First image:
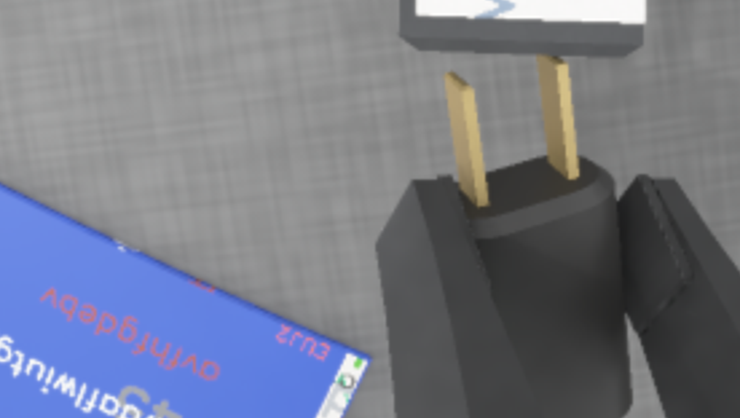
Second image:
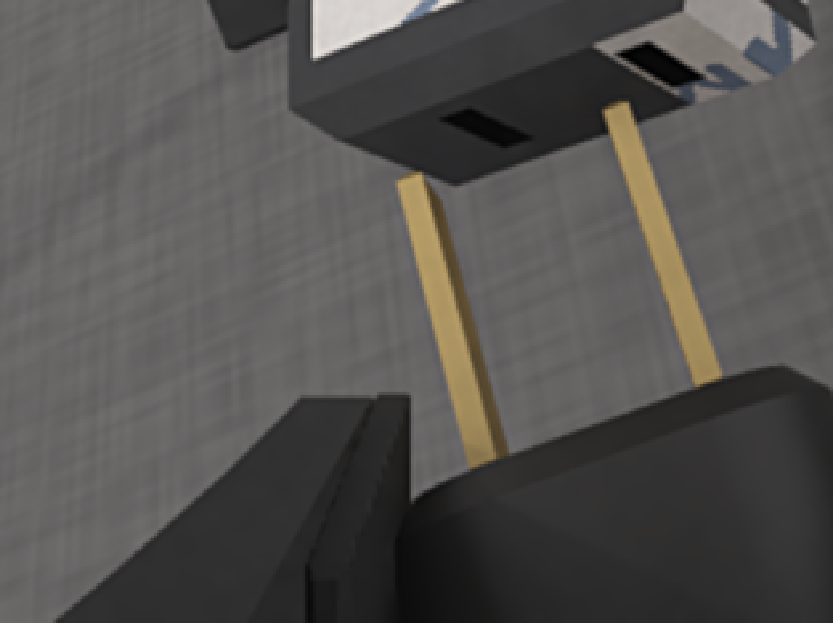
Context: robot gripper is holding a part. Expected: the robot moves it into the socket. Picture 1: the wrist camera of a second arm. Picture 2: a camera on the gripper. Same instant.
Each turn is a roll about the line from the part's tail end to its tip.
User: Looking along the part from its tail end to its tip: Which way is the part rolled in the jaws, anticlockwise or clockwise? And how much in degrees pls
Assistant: 4.4 degrees anticlockwise
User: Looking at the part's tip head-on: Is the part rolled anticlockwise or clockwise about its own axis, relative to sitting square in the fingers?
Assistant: clockwise
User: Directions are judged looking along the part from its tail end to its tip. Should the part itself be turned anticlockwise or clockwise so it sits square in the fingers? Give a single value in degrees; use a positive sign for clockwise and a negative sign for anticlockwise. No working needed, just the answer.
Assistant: 4.4
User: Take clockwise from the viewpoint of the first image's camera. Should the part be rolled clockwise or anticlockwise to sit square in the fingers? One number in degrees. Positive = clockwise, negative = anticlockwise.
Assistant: -4.4
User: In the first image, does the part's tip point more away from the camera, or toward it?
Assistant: toward
